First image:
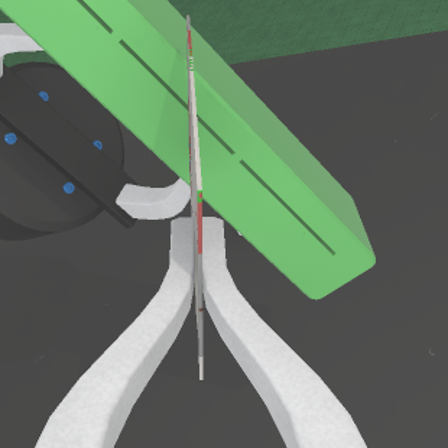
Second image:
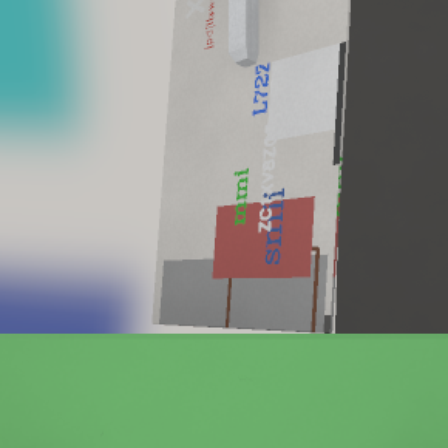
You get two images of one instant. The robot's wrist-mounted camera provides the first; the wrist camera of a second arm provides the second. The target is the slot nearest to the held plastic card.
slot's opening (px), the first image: (179,99)
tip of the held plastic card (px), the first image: (189,94)
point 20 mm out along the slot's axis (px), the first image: (178,129)
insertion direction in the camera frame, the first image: [0.01, -0.48, 0.88]
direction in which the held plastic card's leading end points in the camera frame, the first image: [-0.02, -0.53, 0.85]
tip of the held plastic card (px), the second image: (232,328)
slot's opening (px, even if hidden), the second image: (231,335)
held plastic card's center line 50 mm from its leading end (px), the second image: (245,116)
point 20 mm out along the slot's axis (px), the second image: (231,247)
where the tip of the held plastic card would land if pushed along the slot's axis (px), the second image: (232,336)
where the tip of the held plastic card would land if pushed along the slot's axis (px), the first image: (189,92)
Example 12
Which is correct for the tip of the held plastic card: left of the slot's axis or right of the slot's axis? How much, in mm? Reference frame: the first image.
right, 3 mm
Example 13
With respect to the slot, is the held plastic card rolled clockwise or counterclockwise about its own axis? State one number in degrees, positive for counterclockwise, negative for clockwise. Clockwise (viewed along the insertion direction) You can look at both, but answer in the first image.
-41
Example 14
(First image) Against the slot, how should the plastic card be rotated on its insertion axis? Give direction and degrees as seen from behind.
Anticlockwise 41°
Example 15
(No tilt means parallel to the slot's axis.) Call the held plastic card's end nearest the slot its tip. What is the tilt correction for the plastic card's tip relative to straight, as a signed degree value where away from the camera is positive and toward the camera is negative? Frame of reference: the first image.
+3°
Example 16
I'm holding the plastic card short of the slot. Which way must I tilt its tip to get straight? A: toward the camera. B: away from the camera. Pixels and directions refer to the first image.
B
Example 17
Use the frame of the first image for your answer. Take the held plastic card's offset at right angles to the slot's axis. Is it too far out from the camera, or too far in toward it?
Too far in toward the camera, 3 mm.
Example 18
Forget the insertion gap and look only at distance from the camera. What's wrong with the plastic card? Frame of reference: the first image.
Too close to the camera.
